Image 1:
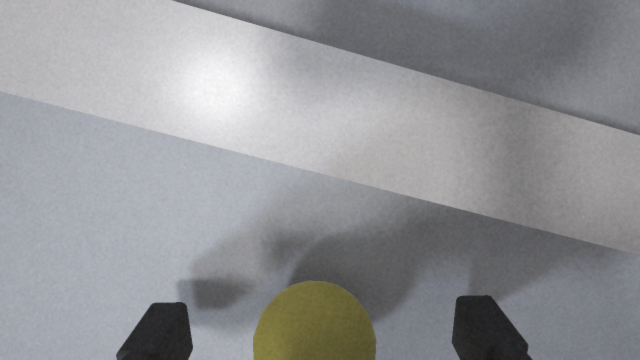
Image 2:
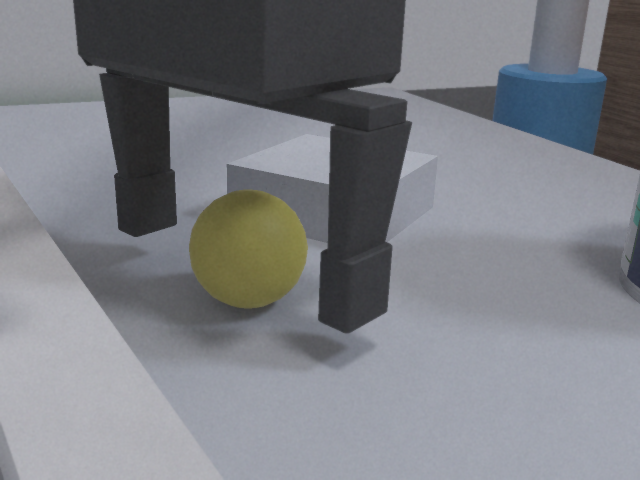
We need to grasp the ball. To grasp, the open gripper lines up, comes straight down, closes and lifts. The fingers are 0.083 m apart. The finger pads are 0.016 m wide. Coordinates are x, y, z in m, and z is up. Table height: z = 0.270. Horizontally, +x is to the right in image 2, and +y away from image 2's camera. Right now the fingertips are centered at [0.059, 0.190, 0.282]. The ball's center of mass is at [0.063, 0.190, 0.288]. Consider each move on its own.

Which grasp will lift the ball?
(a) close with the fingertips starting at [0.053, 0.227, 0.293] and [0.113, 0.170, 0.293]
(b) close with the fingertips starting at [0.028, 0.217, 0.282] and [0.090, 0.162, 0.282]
(b)

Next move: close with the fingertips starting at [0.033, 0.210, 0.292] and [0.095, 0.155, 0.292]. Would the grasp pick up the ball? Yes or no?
Yes

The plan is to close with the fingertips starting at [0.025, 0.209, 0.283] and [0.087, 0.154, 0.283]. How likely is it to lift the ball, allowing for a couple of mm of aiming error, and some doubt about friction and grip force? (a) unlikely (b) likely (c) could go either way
b

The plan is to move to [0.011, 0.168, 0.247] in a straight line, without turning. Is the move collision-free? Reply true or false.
false
